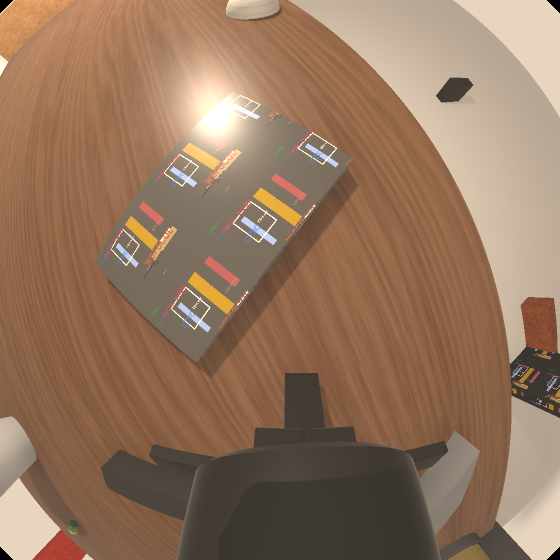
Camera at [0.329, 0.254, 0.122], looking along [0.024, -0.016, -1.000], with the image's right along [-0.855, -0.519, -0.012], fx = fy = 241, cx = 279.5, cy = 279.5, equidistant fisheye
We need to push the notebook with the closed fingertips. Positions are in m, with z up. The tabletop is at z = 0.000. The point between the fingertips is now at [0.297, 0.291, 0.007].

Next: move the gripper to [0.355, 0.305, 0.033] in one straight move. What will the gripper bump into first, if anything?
Nothing

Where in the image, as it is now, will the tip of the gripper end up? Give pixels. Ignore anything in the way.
[165, 360]

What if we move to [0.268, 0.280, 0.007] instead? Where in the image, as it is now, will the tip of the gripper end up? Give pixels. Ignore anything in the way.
[357, 389]

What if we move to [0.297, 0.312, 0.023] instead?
[277, 429]
